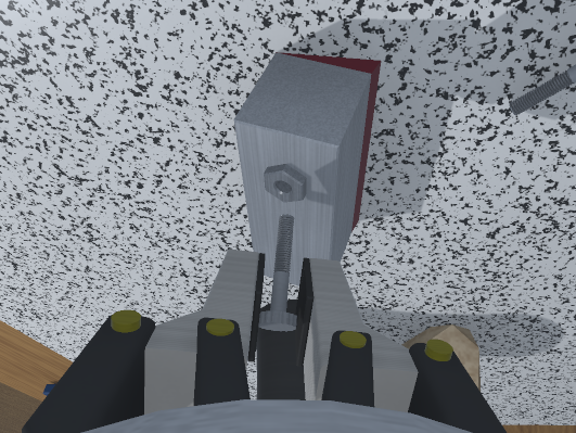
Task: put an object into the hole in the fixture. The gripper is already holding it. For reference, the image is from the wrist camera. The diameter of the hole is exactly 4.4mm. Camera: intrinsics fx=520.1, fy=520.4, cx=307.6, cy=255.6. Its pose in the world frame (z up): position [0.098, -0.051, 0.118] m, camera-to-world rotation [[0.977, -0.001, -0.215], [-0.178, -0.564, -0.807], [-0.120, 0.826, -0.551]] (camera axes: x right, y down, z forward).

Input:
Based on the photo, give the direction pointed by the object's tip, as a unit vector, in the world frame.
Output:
[0.00, 0.25, -0.97]

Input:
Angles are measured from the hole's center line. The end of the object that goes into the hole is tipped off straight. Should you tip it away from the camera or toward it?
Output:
away

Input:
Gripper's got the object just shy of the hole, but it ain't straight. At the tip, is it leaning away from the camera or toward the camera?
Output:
Toward

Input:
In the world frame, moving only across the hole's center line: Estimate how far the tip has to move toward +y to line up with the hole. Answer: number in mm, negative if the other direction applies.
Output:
5.9

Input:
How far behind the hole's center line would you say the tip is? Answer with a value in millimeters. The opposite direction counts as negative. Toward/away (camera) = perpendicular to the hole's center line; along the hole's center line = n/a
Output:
4.6

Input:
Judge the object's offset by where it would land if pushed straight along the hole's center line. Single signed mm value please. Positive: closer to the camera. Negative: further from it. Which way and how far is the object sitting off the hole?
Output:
-4.6

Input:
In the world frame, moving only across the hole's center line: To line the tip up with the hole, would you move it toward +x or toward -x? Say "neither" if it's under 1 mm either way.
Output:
-x

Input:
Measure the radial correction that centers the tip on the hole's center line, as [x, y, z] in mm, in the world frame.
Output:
[-1.3, 5.9, -0.5]

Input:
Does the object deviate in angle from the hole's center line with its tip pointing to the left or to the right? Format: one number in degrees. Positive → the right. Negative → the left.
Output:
-19

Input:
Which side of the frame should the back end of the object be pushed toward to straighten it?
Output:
Left

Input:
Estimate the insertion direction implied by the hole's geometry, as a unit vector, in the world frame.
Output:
[0.21, -0.04, -0.98]

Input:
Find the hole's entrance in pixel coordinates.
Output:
[283, 188]

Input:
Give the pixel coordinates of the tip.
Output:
[286, 217]

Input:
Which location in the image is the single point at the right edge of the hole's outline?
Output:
[290, 192]

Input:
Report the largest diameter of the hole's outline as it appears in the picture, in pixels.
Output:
18 px

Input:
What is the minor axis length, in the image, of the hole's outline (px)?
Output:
11 px

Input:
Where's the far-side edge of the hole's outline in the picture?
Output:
[280, 193]

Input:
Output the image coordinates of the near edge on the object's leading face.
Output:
[288, 214]

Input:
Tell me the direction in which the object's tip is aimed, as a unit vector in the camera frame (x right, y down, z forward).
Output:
[0.07, -0.94, 0.33]

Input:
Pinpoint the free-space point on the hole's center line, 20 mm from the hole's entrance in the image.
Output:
[252, 250]

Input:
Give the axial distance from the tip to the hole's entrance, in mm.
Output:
4.3 mm

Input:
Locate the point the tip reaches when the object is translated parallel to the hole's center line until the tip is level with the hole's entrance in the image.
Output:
[292, 204]

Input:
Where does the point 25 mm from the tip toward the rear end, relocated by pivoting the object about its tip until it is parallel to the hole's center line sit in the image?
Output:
[248, 298]
